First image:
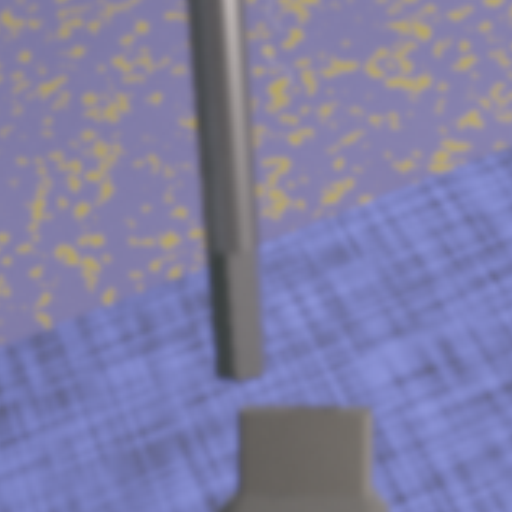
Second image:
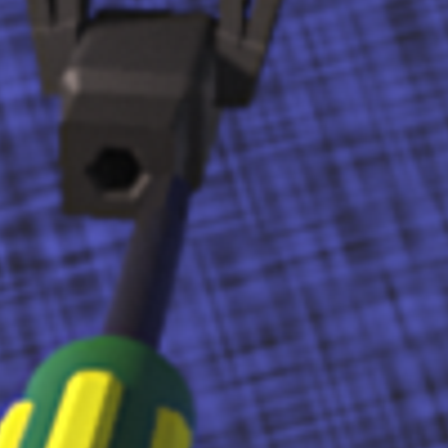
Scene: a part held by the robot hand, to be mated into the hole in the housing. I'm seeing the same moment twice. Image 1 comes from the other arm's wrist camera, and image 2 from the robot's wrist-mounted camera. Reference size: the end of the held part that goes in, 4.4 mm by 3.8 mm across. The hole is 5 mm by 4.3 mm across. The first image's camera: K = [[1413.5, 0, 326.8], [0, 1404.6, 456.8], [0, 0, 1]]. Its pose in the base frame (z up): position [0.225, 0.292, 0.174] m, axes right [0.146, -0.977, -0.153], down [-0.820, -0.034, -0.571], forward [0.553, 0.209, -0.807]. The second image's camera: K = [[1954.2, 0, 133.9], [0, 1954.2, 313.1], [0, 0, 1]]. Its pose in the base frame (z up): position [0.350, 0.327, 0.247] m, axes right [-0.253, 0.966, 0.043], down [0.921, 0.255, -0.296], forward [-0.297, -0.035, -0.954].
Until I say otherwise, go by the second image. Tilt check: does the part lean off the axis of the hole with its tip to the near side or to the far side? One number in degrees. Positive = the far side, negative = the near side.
10.1
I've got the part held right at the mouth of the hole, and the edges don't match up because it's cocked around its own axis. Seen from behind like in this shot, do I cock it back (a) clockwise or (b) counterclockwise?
a
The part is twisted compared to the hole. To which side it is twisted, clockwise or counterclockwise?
Counterclockwise
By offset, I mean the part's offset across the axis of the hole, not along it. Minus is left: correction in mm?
-5 mm
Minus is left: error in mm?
5 mm
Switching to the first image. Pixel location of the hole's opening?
[306, 408]
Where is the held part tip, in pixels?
[241, 377]
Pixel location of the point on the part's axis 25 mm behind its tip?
[218, 45]
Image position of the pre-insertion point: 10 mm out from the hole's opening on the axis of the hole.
[307, 279]
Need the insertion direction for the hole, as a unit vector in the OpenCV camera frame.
[-0.01, 1.00, 0.10]
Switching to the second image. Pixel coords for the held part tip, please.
[169, 194]
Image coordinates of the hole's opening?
[116, 173]
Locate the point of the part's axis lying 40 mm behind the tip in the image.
[119, 379]
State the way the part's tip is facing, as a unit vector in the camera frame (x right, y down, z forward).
[0.10, -0.37, 0.92]
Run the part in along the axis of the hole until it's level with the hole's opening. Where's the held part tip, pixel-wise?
[173, 182]
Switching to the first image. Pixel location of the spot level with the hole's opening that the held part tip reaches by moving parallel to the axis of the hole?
[241, 406]
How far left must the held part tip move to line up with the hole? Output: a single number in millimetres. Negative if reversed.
-5
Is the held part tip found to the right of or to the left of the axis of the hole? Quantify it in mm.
Left, 5 mm
